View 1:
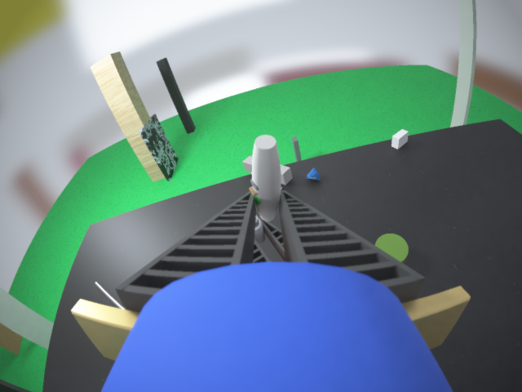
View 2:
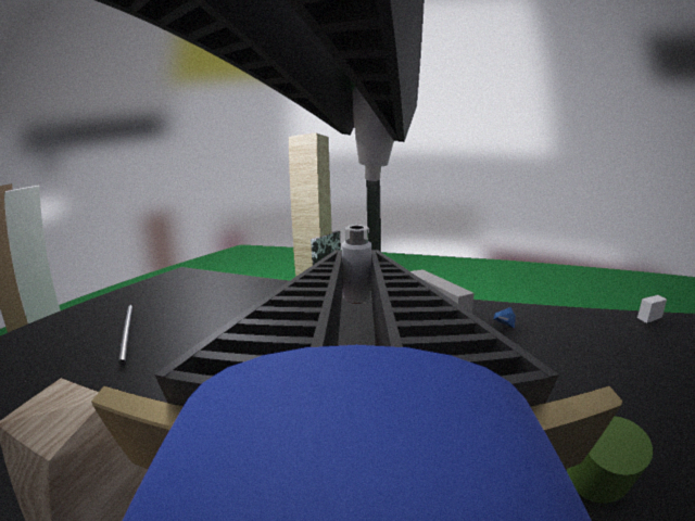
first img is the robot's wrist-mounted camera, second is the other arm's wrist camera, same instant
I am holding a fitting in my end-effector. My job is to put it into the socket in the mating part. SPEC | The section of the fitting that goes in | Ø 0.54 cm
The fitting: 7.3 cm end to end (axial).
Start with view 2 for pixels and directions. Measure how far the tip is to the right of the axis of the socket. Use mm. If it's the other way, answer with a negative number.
+6

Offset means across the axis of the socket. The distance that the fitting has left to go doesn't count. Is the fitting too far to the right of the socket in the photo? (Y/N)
Y

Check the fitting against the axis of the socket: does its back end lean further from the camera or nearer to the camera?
Nearer

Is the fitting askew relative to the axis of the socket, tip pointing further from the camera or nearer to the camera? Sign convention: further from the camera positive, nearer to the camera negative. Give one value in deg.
+9

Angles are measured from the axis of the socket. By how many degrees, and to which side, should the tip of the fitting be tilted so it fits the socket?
3° to the right

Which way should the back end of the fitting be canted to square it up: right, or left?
It should be canted left.

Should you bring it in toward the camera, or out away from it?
Out away from it
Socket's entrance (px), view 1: (252, 218)
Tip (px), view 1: (267, 218)
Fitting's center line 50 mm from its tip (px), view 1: (266, 174)
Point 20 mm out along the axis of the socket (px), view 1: (247, 204)
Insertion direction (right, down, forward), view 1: [0.13, 0.62, 0.77]
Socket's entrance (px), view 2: (356, 227)
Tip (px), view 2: (372, 179)
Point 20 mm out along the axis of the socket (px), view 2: (356, 181)
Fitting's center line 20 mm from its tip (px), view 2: (375, 119)
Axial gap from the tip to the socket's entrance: 24 mm
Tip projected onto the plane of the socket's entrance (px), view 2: (371, 246)
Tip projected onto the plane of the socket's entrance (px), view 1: (271, 235)

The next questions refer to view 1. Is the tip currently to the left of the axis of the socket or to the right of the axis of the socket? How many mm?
Right, 11 mm
